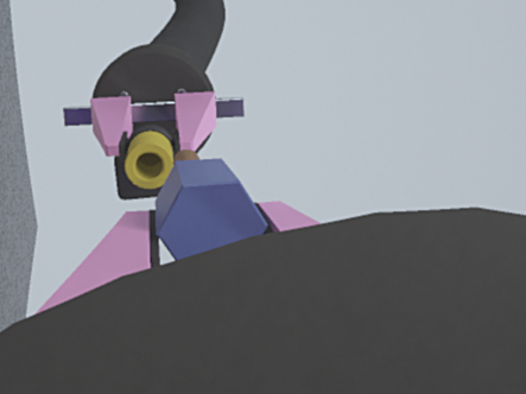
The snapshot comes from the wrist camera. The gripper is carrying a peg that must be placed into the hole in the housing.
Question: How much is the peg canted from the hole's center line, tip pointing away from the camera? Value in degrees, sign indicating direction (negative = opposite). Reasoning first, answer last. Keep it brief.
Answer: Tip at (186, 162)
50 mm back along its center line: (198, 194)
If it were straight, that would be at (194, 212)
The difference has a component of 17.3 px closer to the camera
At about 3.39 px/mm, that's 17.3 / 3.39 = 5.1 mm
Its back end leans asin(5.1 / 50) = 6° that way, so its tip points farther from the camera
Answer: 6
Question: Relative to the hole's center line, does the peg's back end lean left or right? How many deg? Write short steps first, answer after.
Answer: Tip at (186, 162)
50 mm back along its center line: (198, 194)
If it were straight, that would be at (194, 212)
The difference has a component of 4.9 px right
At about 3.63 px/mm, that's 4.9 / 3.63 = 1.3 mm
Its back end leans asin(1.3 / 50) = 1° that way, so its tip points left
Answer: Right, 1 deg
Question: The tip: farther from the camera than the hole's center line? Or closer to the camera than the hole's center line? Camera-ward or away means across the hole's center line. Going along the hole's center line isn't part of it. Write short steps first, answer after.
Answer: Tip at (186, 162), hole at (149, 166)
Gap along the axis ≈ 10.5 mm
Pushed straight in, it lands at (185, 154)
Its miss has a component of 10.6 px closer to the camera
Scale that way ≈ 2.45 px/mm
Offset = 10.6 / 2.45 = 4.3 mm
Answer: Closer
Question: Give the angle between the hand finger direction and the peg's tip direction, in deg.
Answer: 6 deg
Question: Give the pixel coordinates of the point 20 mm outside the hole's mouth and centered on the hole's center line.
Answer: (147, 182)
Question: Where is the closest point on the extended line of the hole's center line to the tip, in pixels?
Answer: (148, 174)
